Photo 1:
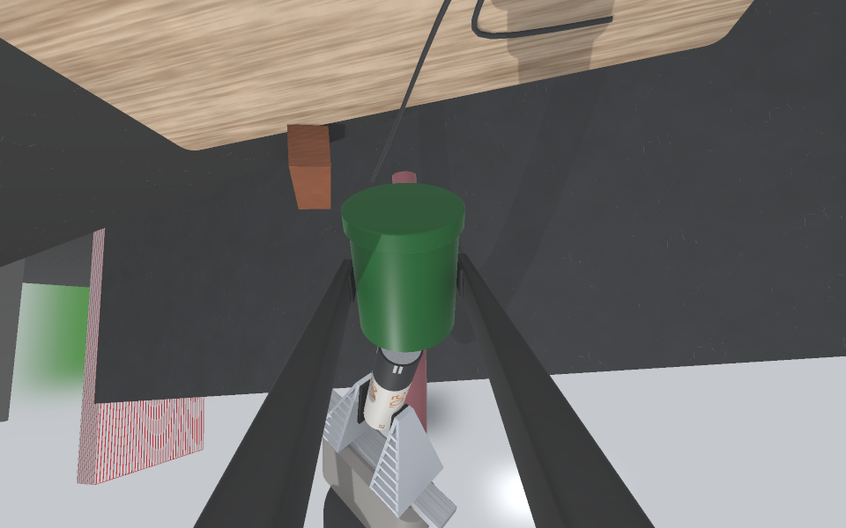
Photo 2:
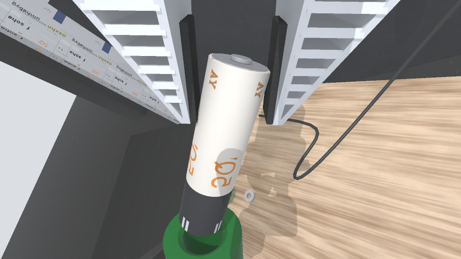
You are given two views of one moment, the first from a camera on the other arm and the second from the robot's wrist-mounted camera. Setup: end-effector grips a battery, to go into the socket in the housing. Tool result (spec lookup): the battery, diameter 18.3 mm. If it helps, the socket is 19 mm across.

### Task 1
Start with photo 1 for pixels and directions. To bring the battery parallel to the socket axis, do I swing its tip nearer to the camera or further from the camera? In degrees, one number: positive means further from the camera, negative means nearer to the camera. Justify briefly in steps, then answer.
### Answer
Tip at (401, 345)
50 mm back along its center line: (385, 400)
If it were straight, that would be at (405, 421)
The difference has a component of 19.9 px further from the camera
At about 1.8 px/mm, that's 19.9 / 1.8 = 11.1 mm
Its back end leans asin(11.1 / 50) = 13° that way, so its tip points nearer to the camera
Answer: 13
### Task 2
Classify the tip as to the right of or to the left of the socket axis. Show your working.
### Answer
Tip at (401, 345), socket at (407, 318)
Gap along the axis ≈ 13.2 mm
Pushed straight in, it lands at (400, 320)
Its miss has a component of 7.5 px to the left
Scale that way ≈ 2.62 px/mm
Offset = 7.5 / 2.62 = 2.9 mm
Answer: left
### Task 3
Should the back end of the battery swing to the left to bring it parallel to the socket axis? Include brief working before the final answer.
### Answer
Tip at (401, 345)
50 mm back along its center line: (385, 400)
If it were straight, that would be at (405, 421)
The difference has a component of 19.7 px to the left
At about 2.08 px/mm, that's 19.7 / 2.08 = 9.5 mm
Its back end leans asin(9.5 / 50) = 11° that way, so its tip points to the right
Answer: no
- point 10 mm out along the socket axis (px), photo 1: (408, 337)
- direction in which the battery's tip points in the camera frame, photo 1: [0.20, -0.69, -0.70]
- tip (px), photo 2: (200, 217)
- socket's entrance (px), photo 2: (202, 232)
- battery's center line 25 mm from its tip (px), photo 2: (212, 170)
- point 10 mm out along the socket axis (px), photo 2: (200, 217)
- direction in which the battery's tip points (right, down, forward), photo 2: [-0.23, 0.86, 0.45]
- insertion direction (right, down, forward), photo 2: [0.06, 0.88, 0.47]
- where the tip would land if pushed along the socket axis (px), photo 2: (204, 237)
